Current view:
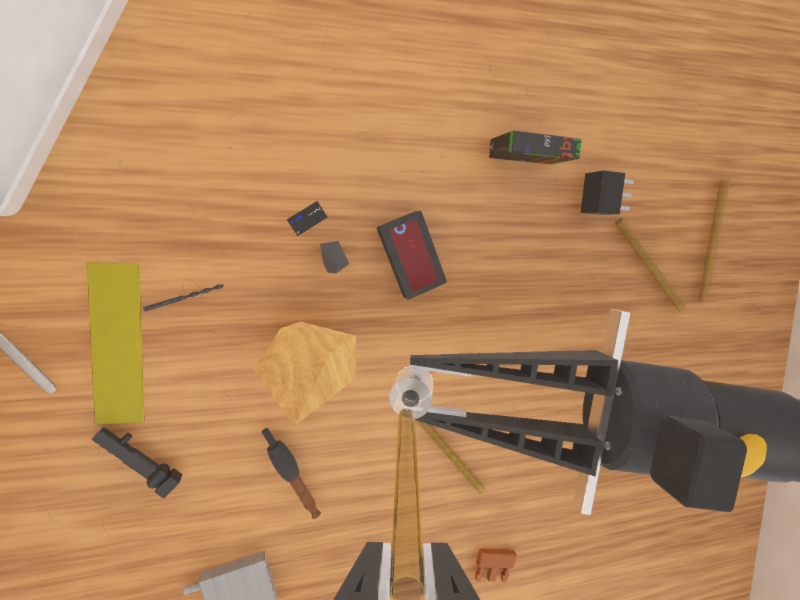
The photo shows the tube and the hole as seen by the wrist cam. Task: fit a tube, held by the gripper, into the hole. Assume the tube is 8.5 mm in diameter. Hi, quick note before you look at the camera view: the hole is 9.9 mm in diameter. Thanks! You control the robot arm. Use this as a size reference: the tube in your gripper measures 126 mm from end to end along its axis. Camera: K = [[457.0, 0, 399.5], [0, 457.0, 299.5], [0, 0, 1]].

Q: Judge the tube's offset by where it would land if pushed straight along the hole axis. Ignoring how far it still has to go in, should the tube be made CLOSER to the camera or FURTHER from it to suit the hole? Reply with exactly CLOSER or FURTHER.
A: CLOSER

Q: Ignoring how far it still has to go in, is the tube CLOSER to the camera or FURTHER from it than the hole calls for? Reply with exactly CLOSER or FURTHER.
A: FURTHER

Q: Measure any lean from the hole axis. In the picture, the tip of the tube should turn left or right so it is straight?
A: right

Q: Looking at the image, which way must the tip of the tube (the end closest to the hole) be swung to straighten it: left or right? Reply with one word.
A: right
